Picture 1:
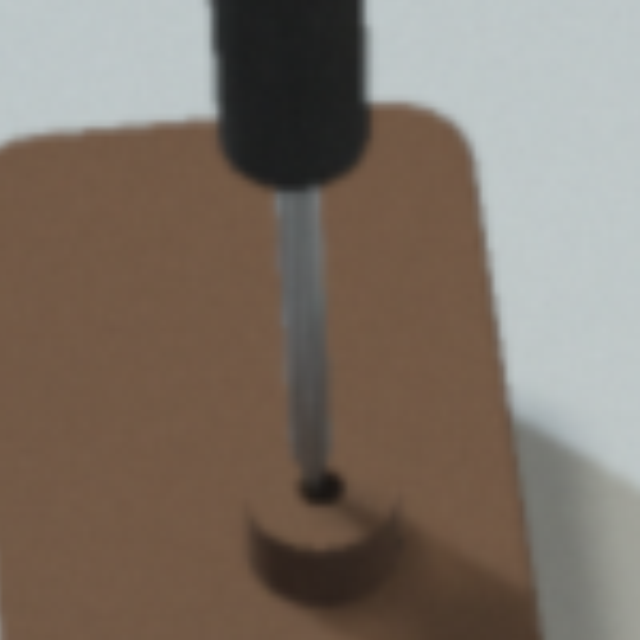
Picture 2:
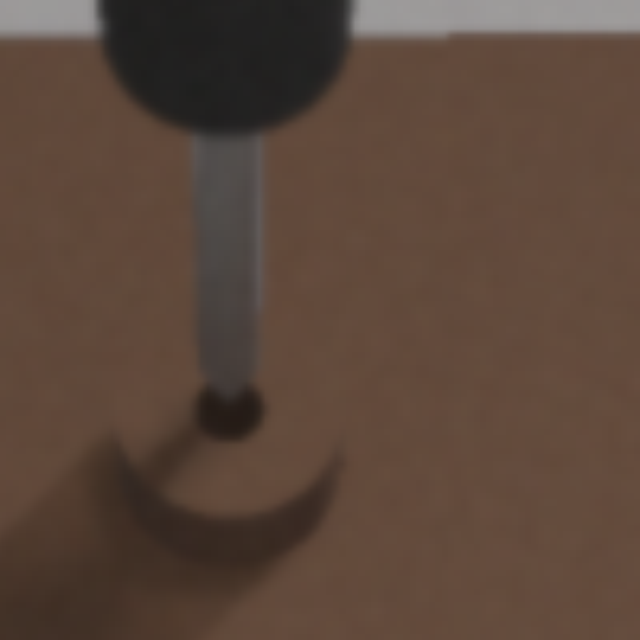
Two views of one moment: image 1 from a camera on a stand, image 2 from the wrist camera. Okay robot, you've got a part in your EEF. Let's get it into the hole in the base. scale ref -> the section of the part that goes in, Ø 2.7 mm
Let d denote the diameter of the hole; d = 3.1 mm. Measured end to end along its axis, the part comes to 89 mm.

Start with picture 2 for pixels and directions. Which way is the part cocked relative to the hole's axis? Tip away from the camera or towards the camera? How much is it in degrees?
0°
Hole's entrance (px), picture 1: [321, 487]
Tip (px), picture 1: [313, 486]
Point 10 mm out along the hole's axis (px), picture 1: [316, 387]
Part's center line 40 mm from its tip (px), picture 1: [291, 69]
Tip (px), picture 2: [229, 397]
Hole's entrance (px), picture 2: [229, 409]
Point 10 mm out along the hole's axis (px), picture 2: [228, 314]
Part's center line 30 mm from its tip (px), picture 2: [226, 75]
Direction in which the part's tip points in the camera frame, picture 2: [-0.03, 0.29, 0.96]
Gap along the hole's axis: 0 mm
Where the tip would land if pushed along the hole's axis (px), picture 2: [229, 398]
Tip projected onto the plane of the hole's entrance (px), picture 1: [313, 488]
